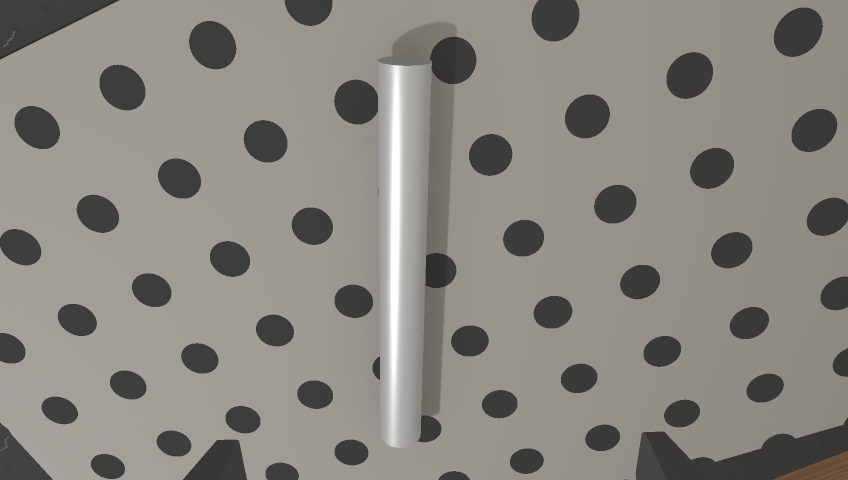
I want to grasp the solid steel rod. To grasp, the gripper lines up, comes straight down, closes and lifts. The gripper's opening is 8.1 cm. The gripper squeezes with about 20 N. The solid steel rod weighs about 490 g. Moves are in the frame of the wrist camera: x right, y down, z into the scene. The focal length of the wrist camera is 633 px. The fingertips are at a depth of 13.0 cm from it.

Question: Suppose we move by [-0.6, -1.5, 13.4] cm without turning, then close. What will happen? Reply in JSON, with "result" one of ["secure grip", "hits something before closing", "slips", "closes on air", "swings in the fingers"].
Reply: {"result": "closes on air"}
